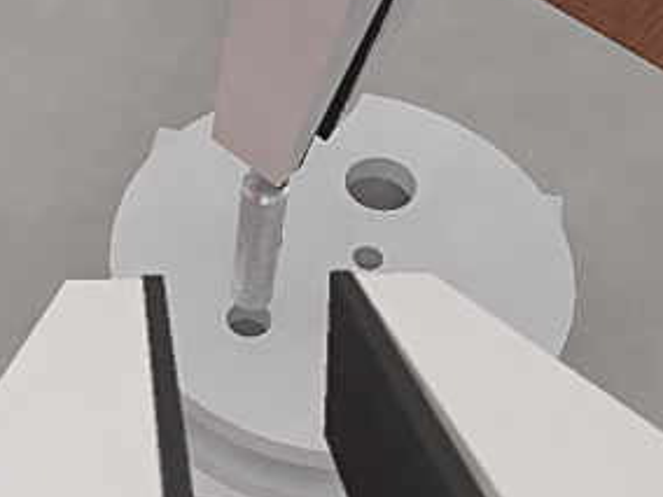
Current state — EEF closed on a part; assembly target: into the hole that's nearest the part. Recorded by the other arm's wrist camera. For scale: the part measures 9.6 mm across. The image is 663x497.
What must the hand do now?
It's lined up and straight, so guide it straight in.
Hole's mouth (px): (248, 318)
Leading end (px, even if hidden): (250, 295)
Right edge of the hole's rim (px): (271, 321)
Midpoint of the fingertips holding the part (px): (279, 130)
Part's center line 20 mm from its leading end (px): (258, 239)
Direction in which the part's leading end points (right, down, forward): [0.01, 0.59, 0.81]
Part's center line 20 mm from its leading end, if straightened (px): (258, 239)
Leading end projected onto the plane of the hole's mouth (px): (247, 318)
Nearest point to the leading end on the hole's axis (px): (251, 295)
